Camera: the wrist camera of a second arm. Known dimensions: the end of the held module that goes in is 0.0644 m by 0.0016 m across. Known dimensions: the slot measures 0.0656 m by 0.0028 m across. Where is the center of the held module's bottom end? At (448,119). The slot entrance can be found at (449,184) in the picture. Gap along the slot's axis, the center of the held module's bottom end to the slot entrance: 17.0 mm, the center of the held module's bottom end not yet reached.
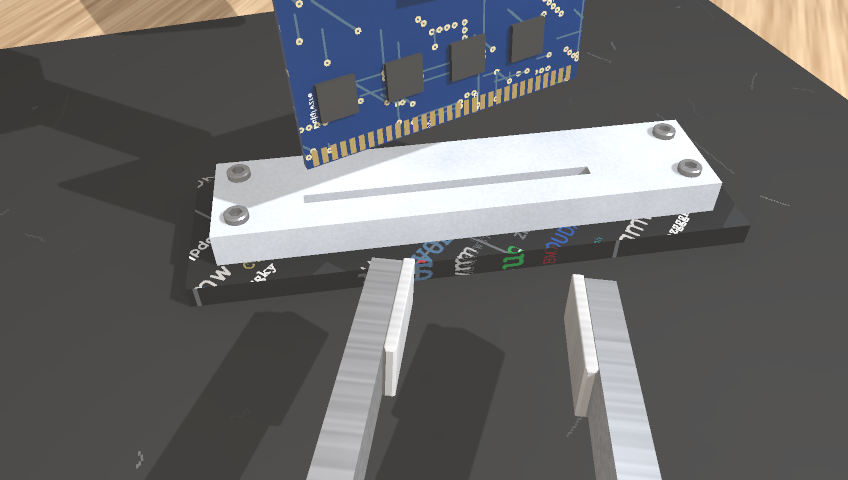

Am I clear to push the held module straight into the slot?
Not yet. Turn the held module 19.1° clockwise, as seen from its tail end. Then guide it straight in.
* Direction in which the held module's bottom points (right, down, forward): [0.04, 0.72, 0.69]
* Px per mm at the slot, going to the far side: 2.7
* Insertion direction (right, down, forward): [0.01, 0.74, 0.68]
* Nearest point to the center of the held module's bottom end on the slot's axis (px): (450,120)
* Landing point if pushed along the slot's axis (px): (447,183)
